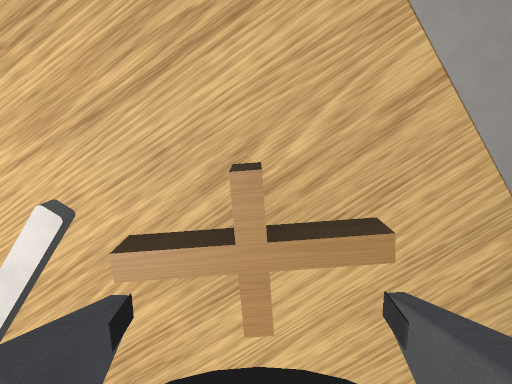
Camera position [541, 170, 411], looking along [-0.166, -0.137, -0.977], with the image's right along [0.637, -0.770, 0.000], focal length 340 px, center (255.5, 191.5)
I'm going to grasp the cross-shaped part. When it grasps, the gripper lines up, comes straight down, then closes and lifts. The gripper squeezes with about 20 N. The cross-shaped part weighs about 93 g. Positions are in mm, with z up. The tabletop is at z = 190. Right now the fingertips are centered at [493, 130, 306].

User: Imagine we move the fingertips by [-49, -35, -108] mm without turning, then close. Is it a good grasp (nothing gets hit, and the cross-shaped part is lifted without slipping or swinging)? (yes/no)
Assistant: yes

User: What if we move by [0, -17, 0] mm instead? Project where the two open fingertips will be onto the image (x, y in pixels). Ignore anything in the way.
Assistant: [172, 333] and [418, 331]

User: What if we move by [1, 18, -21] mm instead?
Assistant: [115, 246] and [331, 244]

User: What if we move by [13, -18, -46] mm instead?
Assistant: [214, 255] and [394, 253]

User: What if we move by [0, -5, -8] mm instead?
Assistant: [152, 302] and [386, 300]

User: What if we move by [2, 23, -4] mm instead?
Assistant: [86, 256] and [336, 254]

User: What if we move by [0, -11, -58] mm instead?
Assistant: [190, 256] and [356, 254]

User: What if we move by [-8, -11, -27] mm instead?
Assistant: [166, 298] and [366, 296]
